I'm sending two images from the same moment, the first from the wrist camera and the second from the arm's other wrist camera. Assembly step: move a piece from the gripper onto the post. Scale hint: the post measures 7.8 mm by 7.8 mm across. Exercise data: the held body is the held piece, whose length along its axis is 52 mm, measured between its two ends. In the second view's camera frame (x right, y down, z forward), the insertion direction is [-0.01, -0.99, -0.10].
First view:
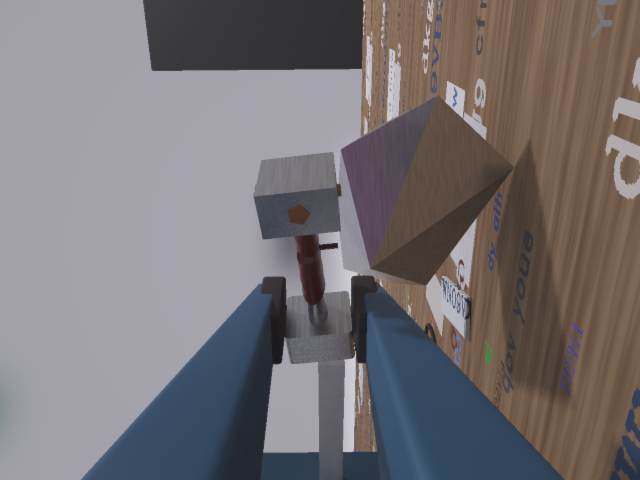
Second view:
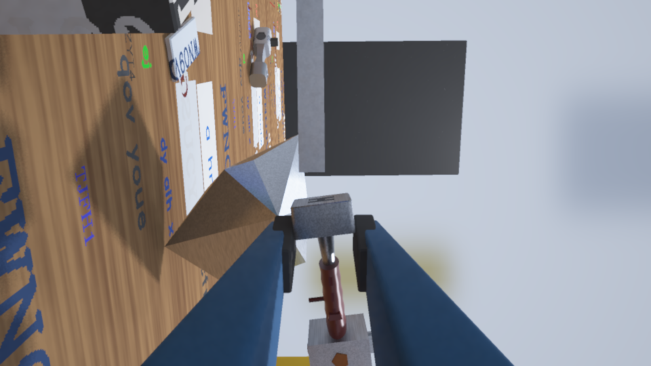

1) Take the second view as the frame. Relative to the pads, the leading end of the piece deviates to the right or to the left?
Left
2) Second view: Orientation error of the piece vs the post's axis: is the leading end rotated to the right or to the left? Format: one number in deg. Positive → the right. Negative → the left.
-6
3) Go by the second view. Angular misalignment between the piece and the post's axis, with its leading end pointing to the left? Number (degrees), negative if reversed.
6
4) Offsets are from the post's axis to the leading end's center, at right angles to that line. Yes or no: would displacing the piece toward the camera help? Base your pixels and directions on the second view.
No
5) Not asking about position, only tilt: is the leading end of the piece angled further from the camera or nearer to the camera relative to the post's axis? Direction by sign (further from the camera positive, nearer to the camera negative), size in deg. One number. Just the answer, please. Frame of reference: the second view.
0
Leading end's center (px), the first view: (322, 339)
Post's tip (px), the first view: (331, 355)
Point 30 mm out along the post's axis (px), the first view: (331, 272)
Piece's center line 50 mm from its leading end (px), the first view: (297, 181)
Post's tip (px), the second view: (312, 171)
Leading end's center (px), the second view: (321, 199)
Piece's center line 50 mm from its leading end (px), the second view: (340, 355)
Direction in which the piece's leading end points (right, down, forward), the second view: [-0.12, -0.99, -0.10]
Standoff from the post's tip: 8.5 mm
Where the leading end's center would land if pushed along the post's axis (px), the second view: (320, 171)
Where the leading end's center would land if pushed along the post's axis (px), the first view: (322, 361)
